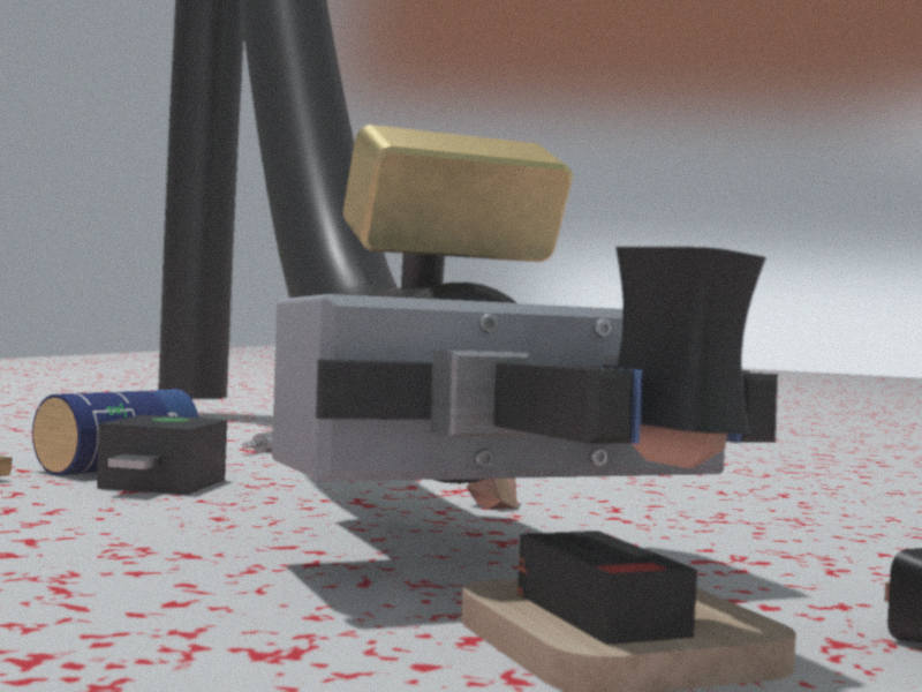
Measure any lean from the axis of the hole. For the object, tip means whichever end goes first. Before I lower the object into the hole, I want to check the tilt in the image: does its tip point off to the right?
No
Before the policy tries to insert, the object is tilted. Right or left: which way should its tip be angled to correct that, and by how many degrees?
Right, 2.4 degrees
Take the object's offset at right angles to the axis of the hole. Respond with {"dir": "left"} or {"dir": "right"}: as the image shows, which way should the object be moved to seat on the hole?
{"dir": "left"}
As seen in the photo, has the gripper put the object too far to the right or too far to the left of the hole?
It has put it too far to the right.
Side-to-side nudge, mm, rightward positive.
-13.3 mm
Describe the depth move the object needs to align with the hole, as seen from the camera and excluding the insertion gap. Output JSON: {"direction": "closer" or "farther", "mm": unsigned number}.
{"direction": "farther", "mm": 2.8}
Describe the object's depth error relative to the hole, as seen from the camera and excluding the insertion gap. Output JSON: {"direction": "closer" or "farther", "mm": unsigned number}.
{"direction": "closer", "mm": 2.8}
